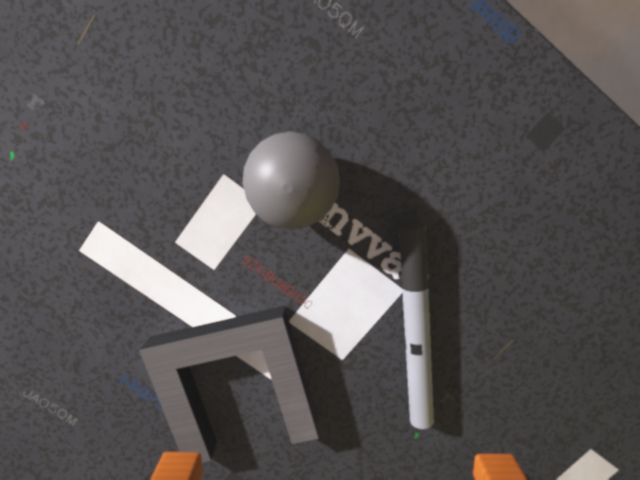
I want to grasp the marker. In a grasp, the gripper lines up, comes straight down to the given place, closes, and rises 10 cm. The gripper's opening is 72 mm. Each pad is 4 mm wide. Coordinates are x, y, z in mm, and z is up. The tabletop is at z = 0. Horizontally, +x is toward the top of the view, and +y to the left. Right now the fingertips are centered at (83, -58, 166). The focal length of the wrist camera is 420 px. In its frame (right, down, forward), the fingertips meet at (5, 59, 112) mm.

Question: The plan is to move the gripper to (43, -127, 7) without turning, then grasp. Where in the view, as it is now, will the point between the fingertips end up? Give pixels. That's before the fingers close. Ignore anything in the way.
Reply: (433, 326)

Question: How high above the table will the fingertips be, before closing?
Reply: 7 mm

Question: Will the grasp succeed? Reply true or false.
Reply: true

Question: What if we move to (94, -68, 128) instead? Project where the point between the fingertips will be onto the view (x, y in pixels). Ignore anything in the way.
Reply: (363, 352)
